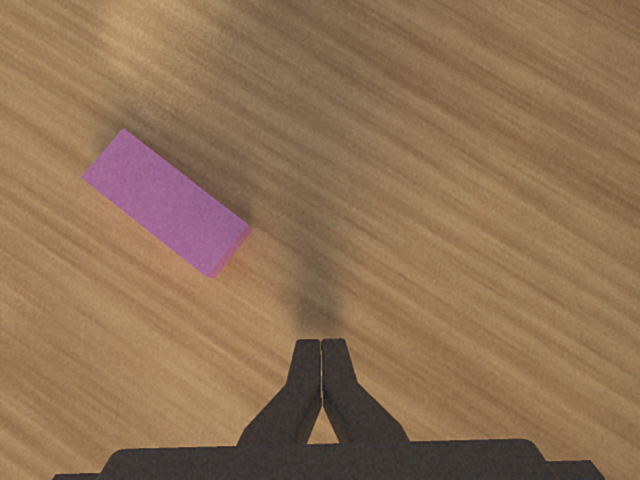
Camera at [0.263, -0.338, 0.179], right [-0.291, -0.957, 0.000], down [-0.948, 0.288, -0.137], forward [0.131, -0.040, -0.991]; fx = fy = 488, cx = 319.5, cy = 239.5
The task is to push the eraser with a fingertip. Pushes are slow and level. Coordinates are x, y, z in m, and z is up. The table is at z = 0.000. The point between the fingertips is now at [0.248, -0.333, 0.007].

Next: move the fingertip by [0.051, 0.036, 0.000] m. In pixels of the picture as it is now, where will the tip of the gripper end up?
[182, 241]

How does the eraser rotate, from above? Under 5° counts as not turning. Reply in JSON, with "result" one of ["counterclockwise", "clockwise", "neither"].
{"result": "clockwise"}
